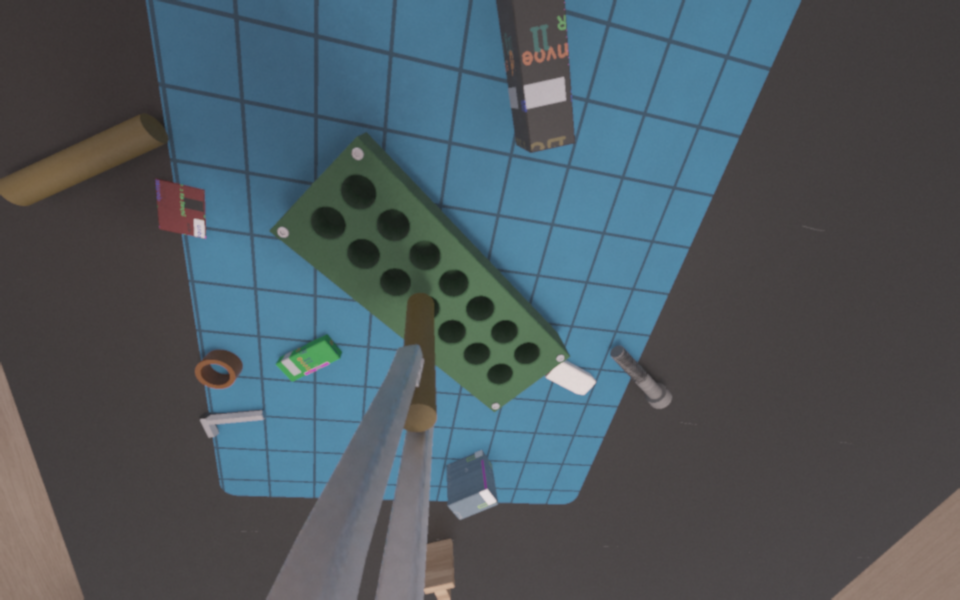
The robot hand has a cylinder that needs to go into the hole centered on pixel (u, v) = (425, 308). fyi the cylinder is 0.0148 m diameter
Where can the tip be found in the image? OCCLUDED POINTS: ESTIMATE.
(420, 304)
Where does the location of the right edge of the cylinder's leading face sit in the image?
(433, 304)
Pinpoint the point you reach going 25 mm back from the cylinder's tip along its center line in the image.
(419, 329)
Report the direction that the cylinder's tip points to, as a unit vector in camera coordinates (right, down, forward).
[-0.12, -0.51, 0.85]
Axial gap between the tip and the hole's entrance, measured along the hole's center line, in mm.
14 mm
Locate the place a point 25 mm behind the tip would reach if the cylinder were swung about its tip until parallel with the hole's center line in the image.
(418, 327)
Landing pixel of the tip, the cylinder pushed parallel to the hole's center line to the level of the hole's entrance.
(421, 293)
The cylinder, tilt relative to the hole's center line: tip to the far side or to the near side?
near side
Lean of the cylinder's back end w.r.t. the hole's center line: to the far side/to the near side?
far side
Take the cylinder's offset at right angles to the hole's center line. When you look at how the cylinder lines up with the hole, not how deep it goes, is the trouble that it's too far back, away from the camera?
No
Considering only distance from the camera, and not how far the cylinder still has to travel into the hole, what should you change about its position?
Move it farther from the camera
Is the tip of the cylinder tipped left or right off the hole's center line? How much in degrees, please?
1.1° left
